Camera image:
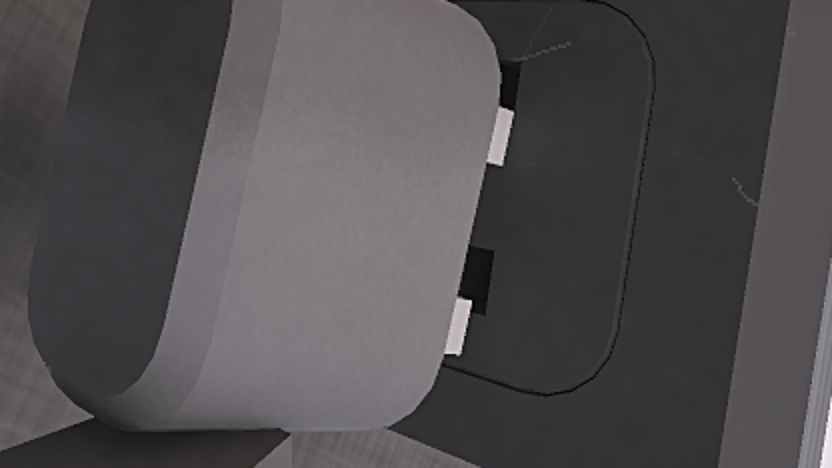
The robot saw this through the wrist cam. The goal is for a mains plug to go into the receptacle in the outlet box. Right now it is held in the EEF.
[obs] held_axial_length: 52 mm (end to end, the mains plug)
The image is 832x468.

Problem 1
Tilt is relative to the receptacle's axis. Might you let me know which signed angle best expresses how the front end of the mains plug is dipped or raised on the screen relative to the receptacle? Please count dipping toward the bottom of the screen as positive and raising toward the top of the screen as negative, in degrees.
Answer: +6.0°
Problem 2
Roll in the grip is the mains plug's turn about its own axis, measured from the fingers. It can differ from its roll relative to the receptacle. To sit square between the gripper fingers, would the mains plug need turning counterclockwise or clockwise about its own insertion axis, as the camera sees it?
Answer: Counterclockwise
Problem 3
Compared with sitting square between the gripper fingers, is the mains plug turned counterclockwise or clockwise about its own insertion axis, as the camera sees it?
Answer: Clockwise
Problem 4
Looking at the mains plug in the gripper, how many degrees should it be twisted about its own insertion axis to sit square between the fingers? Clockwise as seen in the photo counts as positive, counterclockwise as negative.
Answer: -9.4°
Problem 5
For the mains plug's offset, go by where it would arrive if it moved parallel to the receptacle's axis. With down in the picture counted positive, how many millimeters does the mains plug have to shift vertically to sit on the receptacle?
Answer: -5.2 mm
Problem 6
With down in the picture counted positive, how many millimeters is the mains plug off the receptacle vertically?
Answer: 5.2 mm
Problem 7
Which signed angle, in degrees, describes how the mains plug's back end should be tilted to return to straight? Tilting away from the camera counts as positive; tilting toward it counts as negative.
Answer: -1.9°
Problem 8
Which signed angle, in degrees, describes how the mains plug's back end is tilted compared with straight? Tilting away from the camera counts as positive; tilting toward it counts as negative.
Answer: +1.9°
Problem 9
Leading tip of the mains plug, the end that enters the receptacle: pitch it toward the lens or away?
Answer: Away
